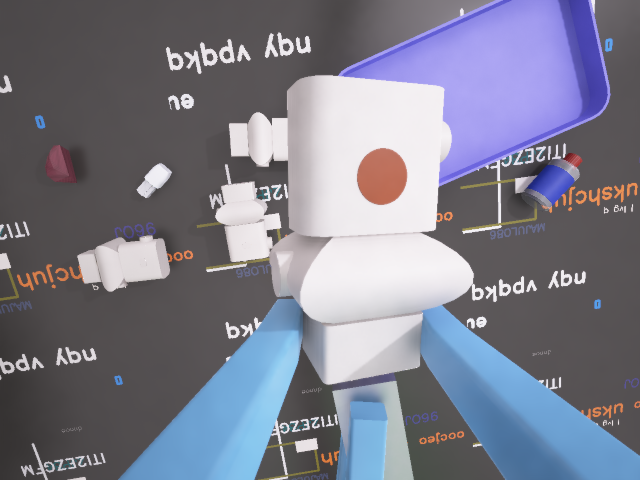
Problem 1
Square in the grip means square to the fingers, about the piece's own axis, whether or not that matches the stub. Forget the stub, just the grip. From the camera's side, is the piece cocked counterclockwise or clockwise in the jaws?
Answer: counterclockwise

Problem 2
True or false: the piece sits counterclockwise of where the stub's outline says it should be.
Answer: True.

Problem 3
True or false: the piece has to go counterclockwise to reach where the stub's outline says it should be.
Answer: False.

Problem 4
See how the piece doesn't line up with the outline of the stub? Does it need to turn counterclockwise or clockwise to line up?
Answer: clockwise

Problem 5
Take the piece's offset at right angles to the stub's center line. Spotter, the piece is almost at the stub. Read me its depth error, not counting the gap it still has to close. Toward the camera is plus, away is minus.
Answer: +15.1 mm

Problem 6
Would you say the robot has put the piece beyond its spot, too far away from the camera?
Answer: No

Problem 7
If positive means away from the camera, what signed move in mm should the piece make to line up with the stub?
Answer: +15.1 mm

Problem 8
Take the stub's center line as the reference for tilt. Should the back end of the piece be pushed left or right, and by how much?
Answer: Left, 11°

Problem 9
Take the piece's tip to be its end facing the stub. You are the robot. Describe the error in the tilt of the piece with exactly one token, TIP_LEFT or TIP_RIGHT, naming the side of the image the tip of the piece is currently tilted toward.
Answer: TIP_LEFT

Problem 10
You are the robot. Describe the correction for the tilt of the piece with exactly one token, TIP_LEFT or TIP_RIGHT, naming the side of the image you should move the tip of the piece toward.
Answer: TIP_RIGHT
